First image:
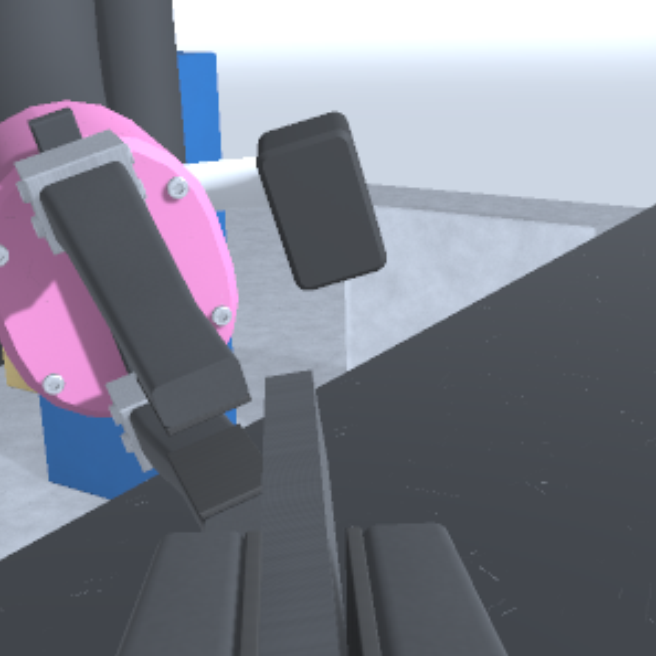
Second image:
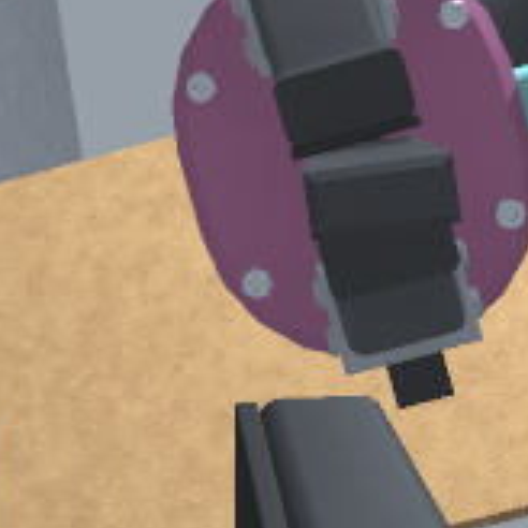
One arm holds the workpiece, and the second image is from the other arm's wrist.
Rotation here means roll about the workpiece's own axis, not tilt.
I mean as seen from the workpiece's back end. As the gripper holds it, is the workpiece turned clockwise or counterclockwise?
counterclockwise
